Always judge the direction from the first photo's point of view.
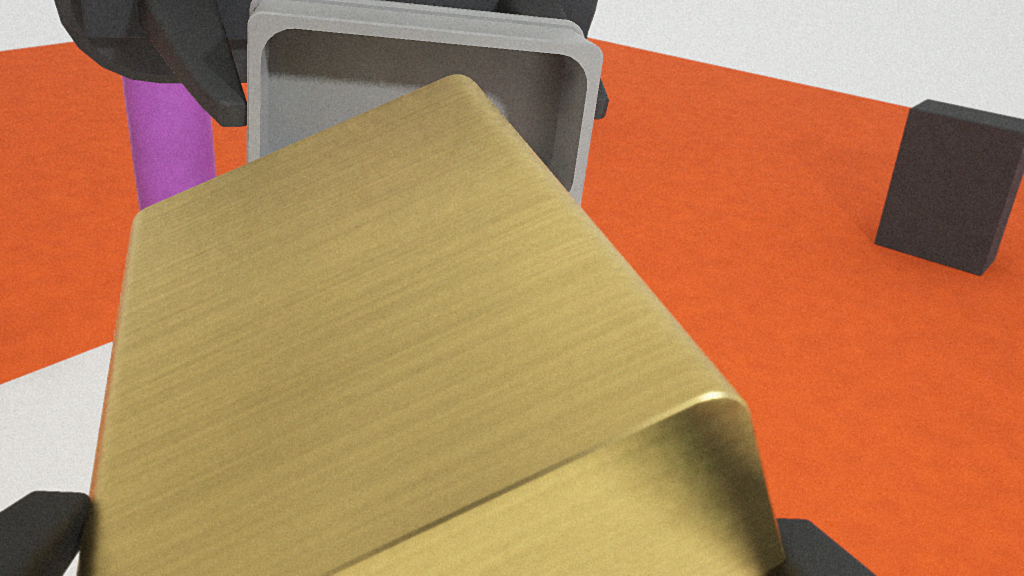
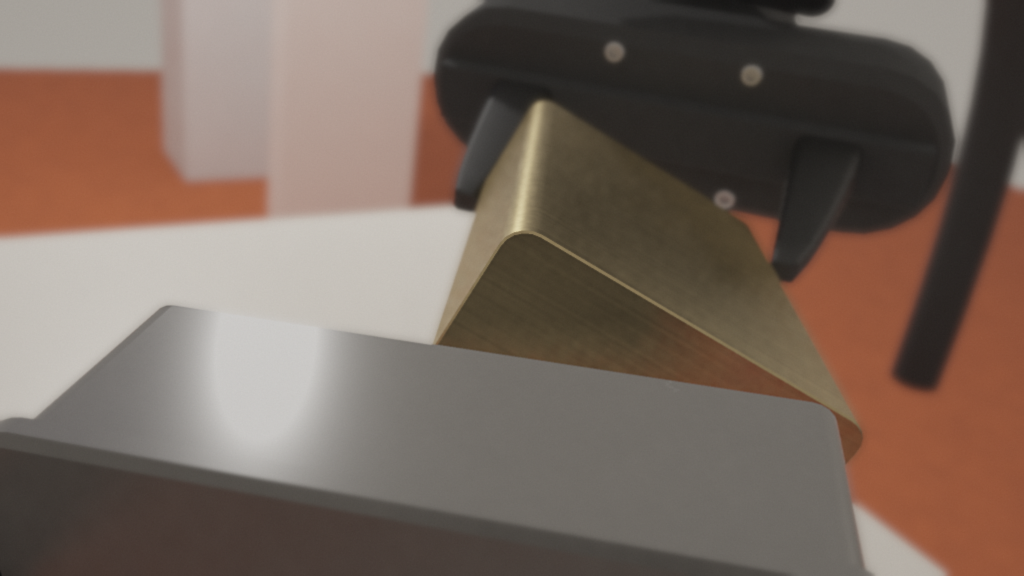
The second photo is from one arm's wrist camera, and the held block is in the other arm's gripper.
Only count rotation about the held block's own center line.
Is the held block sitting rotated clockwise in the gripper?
no
